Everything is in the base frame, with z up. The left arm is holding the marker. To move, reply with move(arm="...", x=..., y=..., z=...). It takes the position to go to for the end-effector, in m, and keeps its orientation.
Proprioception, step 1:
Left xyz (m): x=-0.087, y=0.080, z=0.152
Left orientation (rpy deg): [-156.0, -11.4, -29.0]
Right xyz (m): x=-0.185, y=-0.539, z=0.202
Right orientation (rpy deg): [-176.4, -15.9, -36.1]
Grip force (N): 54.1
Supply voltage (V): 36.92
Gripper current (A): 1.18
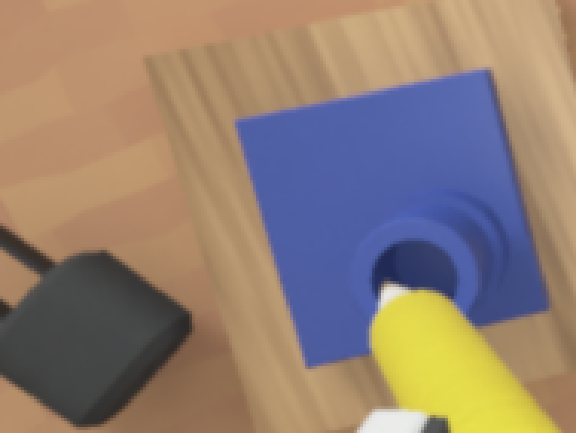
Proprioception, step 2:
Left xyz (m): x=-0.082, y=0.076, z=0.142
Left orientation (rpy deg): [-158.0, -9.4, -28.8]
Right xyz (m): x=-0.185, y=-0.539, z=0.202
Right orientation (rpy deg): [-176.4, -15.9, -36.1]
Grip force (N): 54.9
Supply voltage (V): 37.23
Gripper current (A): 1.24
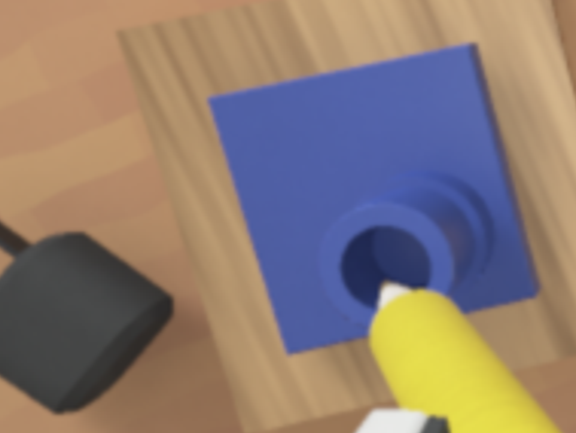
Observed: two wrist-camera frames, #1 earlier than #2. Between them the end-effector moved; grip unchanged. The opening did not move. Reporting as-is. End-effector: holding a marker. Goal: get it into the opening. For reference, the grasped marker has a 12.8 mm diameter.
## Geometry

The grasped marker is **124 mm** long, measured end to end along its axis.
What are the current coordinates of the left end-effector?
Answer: x=-0.082, y=0.076, z=0.142

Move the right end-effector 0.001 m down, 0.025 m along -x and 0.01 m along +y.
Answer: move(arm="right", x=-0.210, y=-0.529, z=0.201)
